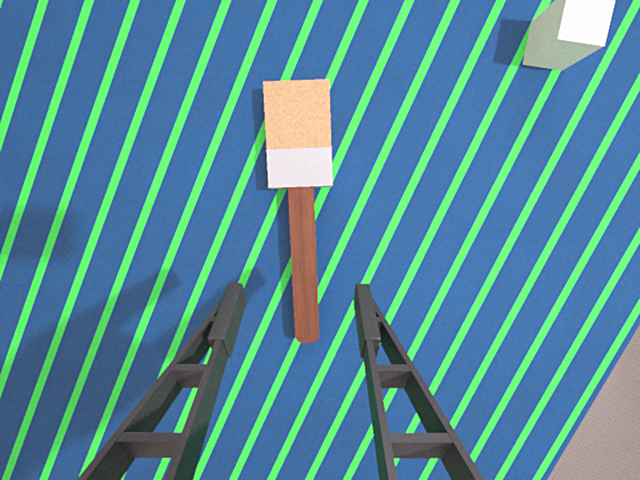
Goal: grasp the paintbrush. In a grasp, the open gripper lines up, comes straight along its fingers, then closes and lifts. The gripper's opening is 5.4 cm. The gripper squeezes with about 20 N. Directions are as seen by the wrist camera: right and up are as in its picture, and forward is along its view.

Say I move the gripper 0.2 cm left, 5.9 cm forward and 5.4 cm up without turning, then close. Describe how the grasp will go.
It's held firmly, and lifts cleanly.

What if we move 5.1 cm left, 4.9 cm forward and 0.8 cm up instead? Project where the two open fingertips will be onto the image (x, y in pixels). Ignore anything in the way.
(190, 266) and (270, 267)

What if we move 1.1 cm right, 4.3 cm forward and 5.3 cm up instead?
(279, 198) and (362, 198)

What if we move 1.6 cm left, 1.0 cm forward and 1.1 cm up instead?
(219, 268) and (321, 268)

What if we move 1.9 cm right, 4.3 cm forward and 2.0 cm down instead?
(292, 310) and (374, 310)

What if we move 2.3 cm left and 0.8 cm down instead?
(198, 308) and (307, 309)
